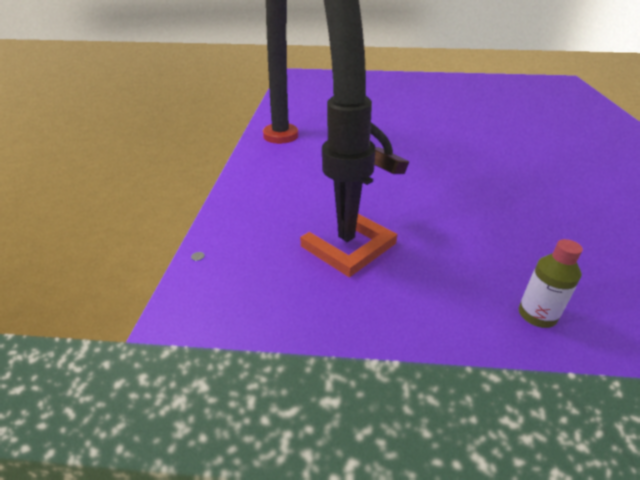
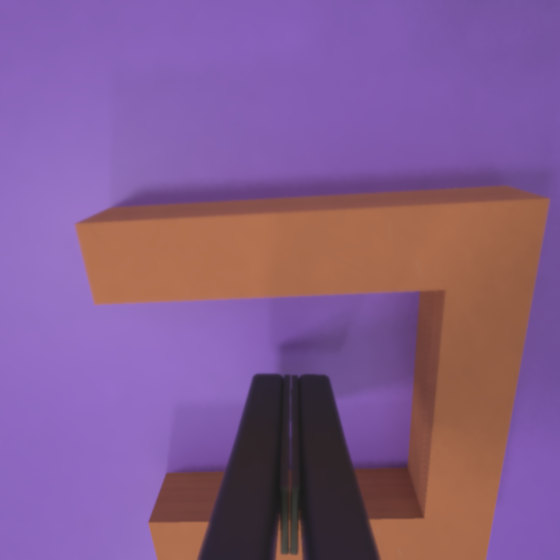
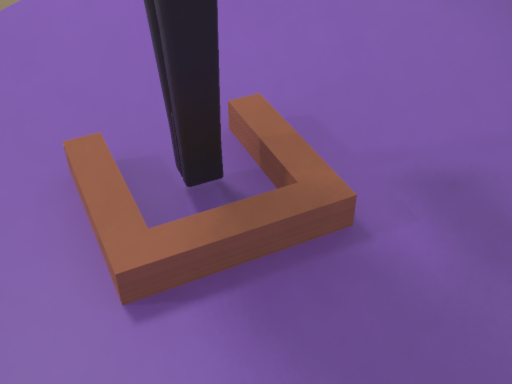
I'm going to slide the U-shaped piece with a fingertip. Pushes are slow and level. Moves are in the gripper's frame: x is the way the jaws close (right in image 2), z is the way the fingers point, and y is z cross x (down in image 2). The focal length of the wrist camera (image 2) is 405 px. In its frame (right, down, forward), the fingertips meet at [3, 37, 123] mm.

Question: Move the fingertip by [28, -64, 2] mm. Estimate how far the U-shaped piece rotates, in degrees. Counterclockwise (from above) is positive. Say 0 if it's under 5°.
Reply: -8

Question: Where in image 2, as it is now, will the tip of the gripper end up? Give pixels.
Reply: [408, 187]
